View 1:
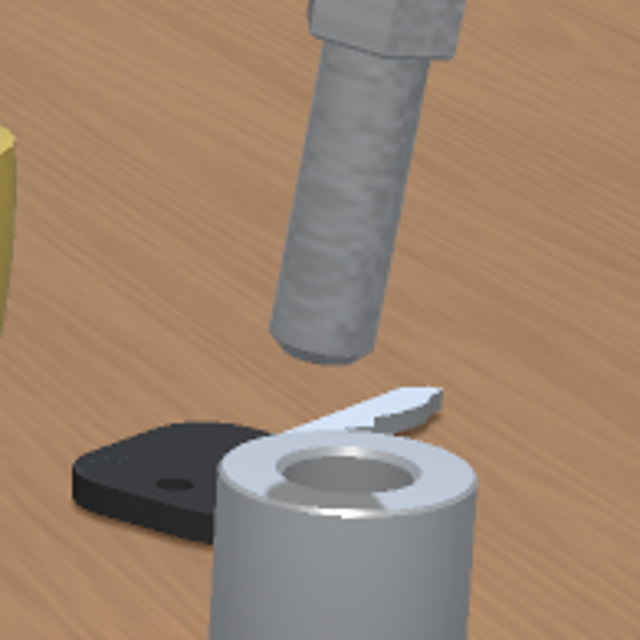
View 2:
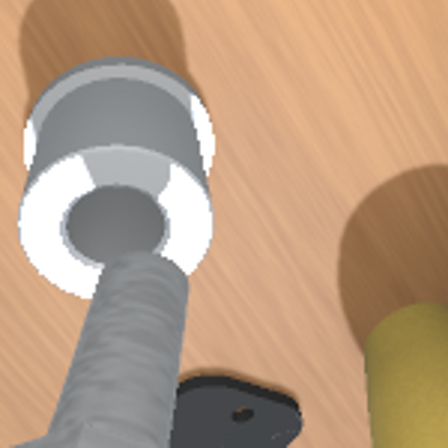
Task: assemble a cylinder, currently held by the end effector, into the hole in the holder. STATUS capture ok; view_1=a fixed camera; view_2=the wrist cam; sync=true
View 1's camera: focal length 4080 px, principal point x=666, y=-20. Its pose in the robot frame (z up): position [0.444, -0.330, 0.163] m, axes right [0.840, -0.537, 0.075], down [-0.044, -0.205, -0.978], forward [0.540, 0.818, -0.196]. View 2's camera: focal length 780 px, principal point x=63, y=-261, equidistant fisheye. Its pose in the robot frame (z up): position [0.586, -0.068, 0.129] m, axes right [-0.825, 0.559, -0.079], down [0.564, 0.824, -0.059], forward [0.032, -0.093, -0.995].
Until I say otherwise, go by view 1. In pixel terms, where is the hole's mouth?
x=348, y=469
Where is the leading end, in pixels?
x=318, y=353
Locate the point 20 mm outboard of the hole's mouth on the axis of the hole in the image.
x=362, y=253
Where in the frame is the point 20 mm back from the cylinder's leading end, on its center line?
x=360, y=139
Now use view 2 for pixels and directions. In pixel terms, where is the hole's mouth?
x=115, y=230
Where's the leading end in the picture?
x=144, y=279
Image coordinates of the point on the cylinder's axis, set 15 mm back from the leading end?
x=125, y=368
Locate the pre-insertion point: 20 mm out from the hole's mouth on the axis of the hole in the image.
x=111, y=333
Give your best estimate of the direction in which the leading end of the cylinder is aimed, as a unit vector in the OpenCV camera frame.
[0.20, 0.06, 0.98]
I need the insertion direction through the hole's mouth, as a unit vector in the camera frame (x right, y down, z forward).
[0.08, 0.06, 1.00]
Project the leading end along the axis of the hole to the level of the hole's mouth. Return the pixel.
x=143, y=228
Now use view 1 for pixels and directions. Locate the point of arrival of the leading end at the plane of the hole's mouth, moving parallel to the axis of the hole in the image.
x=311, y=467
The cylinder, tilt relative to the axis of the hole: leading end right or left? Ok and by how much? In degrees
7° left
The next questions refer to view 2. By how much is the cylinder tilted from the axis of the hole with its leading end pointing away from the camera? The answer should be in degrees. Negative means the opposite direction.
0
